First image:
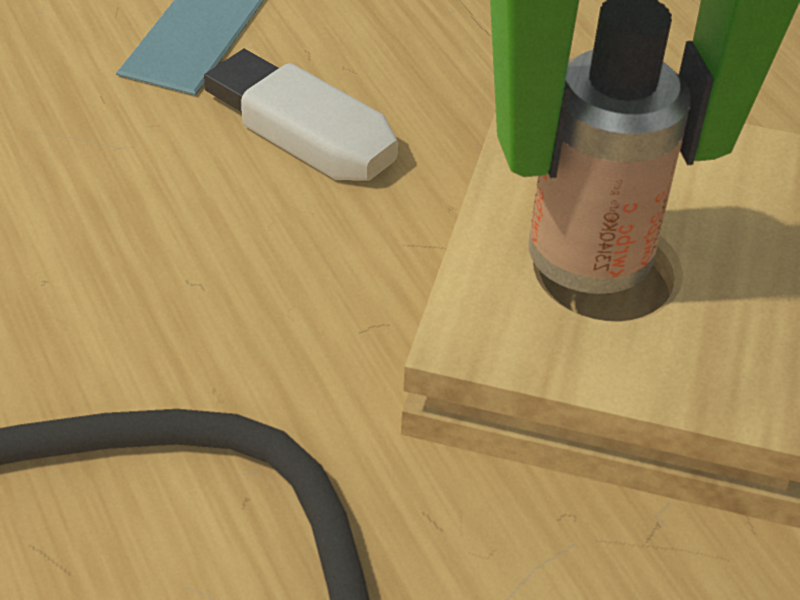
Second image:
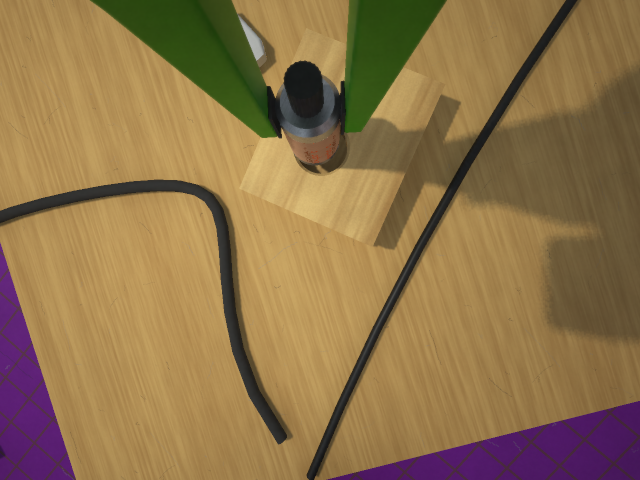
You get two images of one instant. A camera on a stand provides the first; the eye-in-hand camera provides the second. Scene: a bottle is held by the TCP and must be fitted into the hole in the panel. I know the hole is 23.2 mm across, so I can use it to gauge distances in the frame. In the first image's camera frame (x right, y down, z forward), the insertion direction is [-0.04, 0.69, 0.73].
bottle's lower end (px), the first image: (589, 258)
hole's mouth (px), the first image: (607, 266)
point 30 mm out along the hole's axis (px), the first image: (634, 131)
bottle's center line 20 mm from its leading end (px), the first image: (606, 167)
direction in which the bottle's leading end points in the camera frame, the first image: [-0.05, 0.71, 0.70]
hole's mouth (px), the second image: (321, 147)
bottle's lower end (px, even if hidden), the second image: (315, 142)
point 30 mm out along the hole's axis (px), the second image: (315, 121)
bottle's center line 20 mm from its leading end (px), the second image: (311, 124)
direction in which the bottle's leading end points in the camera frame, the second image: [0.05, 0.01, 1.00]
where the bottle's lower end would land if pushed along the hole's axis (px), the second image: (315, 143)
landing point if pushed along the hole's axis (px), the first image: (588, 260)

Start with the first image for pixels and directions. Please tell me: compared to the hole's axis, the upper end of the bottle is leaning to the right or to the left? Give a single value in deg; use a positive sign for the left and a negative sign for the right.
-0.4

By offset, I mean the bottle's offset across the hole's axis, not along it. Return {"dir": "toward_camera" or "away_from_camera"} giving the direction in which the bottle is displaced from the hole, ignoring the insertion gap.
{"dir": "away_from_camera"}

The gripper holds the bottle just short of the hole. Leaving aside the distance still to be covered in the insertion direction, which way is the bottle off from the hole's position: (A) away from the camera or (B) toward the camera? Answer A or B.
A

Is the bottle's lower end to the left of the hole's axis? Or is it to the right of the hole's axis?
left

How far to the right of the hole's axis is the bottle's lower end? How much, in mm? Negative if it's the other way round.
-3.3

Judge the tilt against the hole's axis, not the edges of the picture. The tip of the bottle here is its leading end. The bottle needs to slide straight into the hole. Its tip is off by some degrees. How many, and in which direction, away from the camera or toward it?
2.1 degrees, toward the camera.

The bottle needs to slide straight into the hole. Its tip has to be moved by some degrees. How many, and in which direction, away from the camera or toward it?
2.1 degrees, away from the camera.

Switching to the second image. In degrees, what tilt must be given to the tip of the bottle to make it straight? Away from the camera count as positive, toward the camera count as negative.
+1.5°

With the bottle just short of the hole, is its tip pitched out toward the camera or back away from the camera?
Out toward the camera

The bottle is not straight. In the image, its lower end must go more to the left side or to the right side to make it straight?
right

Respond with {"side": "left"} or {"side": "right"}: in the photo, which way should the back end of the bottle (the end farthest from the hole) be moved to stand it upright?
{"side": "left"}
